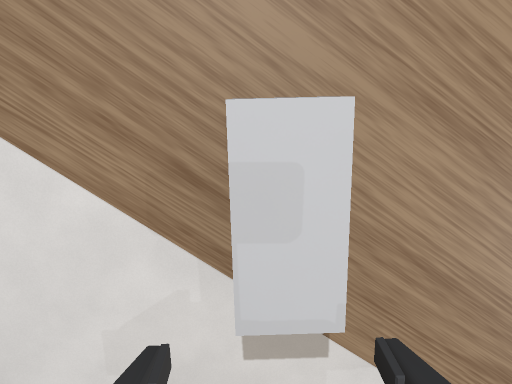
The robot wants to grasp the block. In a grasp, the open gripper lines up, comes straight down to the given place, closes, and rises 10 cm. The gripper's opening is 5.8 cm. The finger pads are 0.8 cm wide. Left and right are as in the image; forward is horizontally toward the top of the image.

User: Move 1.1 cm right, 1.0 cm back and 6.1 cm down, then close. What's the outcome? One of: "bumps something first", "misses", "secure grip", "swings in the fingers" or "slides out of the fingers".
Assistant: secure grip

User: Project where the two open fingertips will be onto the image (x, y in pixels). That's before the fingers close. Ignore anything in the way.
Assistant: [224, 282] and [352, 278]
